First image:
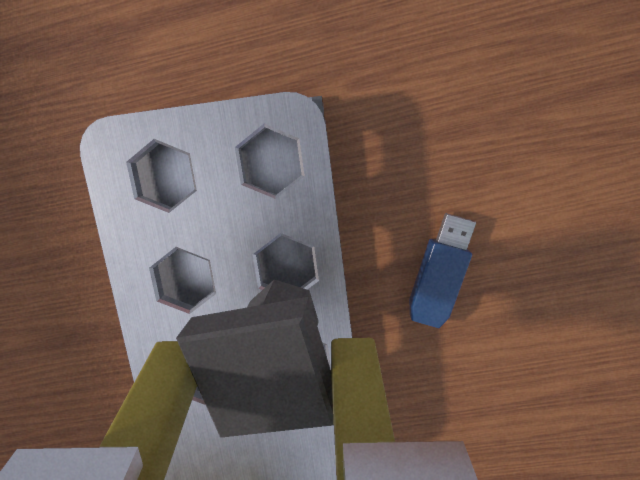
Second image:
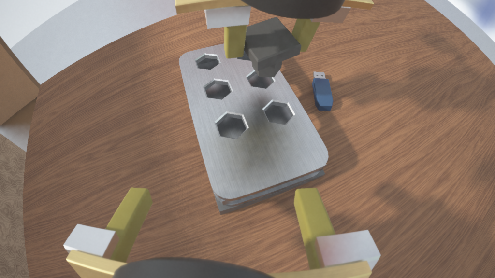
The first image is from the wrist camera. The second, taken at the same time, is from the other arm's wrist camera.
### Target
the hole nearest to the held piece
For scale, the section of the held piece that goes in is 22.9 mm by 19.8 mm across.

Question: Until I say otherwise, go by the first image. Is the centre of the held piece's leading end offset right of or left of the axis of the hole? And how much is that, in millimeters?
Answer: 3.5 mm right

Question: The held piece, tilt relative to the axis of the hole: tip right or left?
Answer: Right

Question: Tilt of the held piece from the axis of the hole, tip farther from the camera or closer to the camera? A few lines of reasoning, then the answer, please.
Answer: If it were straight, the held piece would be seen about 21° from end-on
It's seen about 33° from end-on
Its back end leans 33 - 21 = 12° farther from the camera, so its tip points closer to the camera
So: Closer

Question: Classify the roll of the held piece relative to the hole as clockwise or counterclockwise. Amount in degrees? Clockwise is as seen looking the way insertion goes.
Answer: 7° counterclockwise

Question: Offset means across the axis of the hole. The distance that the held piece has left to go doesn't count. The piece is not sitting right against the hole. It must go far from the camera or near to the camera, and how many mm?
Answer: Near to the camera, by 7.9 mm.

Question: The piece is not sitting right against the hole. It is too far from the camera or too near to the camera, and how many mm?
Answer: Too far from the camera, by 7.9 mm.

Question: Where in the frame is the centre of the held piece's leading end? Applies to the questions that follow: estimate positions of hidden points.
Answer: (284, 309)

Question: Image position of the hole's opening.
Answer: (285, 267)

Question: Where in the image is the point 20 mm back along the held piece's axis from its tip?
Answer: (270, 347)

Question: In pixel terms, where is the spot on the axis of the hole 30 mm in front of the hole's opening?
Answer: (277, 293)

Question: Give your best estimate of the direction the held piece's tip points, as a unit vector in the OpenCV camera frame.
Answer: [0.12, -0.37, 0.92]

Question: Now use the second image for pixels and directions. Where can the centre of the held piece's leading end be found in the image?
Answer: (266, 67)

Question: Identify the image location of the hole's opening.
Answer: (260, 78)

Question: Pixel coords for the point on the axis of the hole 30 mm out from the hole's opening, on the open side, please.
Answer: (263, 51)

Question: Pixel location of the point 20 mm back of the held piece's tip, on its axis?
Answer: (267, 50)

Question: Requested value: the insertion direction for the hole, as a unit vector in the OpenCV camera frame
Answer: [-0.03, 0.51, 0.86]

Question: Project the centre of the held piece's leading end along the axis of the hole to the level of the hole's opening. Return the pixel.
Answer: (264, 85)

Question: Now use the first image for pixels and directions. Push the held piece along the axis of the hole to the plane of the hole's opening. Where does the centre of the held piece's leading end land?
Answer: (289, 289)
